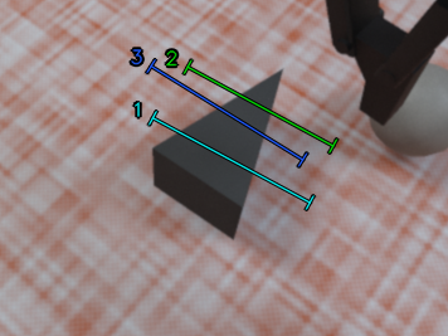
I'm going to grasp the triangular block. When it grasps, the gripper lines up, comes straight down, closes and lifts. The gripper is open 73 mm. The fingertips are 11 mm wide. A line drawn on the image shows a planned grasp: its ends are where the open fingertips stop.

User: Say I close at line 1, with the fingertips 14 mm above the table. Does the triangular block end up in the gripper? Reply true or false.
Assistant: true
